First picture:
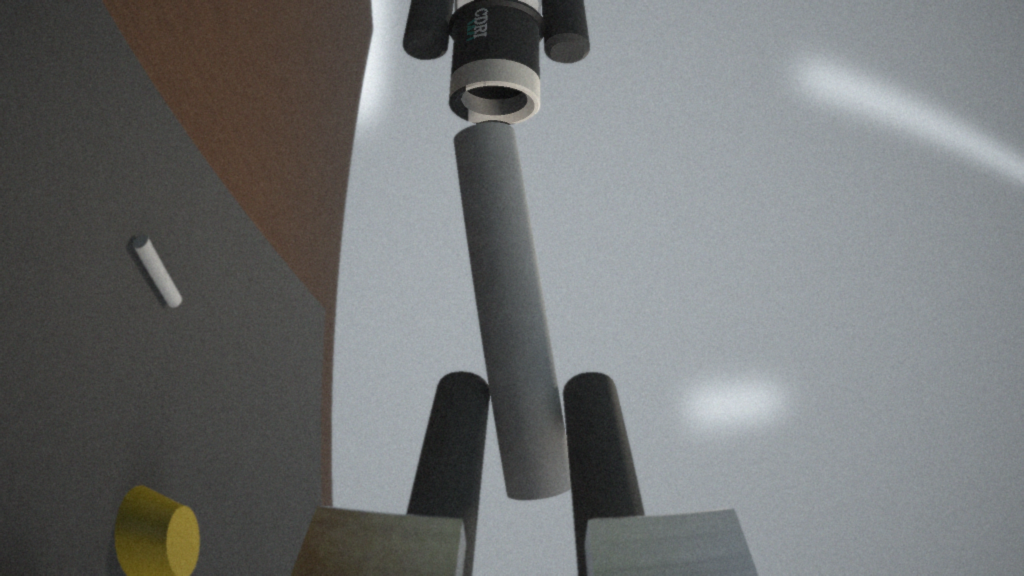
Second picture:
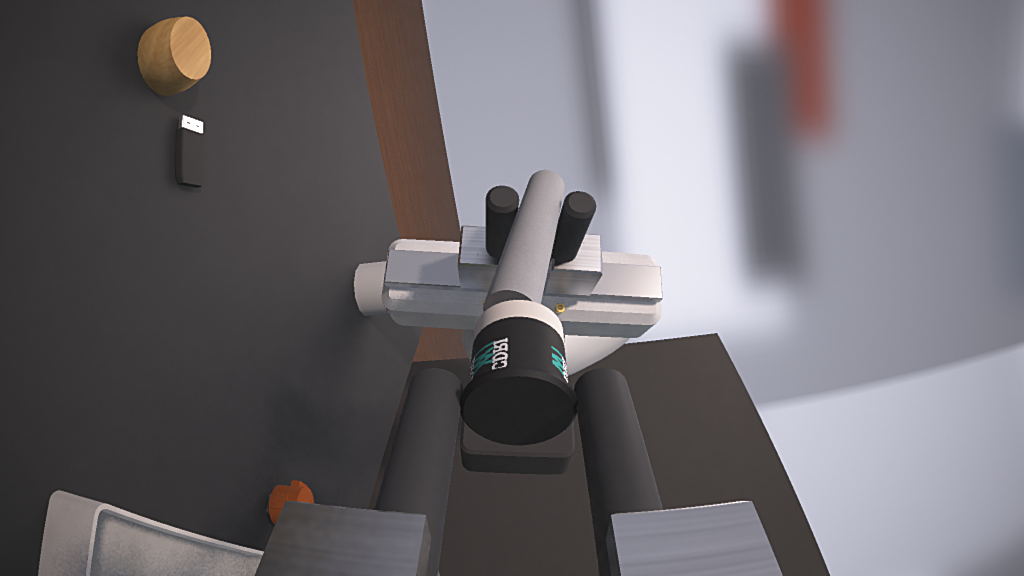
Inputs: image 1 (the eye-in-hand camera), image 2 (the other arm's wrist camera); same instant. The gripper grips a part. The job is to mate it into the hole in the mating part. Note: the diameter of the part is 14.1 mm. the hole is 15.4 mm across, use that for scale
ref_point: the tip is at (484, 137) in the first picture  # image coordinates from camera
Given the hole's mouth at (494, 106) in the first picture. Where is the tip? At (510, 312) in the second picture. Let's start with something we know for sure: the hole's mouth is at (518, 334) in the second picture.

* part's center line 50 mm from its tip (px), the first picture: (519, 360)
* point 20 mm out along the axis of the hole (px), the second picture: (518, 285)
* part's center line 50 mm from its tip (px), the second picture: (536, 219)
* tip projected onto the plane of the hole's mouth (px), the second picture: (509, 333)
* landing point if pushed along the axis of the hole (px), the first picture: (485, 106)

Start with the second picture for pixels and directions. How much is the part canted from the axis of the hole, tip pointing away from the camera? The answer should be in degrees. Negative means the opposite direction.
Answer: 0

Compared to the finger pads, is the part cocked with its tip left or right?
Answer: left

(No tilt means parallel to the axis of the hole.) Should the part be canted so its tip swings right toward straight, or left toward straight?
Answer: Right

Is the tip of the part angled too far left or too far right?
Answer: Too far left

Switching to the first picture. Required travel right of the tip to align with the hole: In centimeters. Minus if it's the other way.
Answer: 0.21
